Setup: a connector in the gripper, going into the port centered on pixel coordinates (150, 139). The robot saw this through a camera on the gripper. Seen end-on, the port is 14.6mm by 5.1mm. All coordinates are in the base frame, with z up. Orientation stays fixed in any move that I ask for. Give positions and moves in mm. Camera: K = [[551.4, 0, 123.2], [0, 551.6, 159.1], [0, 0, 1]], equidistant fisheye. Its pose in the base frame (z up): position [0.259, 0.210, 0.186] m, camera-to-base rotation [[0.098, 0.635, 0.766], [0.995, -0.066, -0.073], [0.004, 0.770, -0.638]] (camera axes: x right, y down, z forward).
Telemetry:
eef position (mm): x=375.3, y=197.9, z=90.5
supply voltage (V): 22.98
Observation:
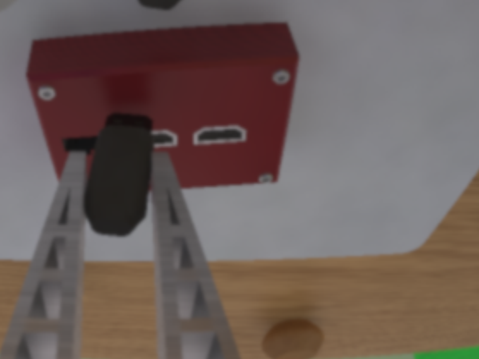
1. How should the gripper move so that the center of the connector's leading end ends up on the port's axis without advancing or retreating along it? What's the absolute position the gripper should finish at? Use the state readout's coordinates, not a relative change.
x=389.0, y=203.3, z=90.5
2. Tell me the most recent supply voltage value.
22.98 V
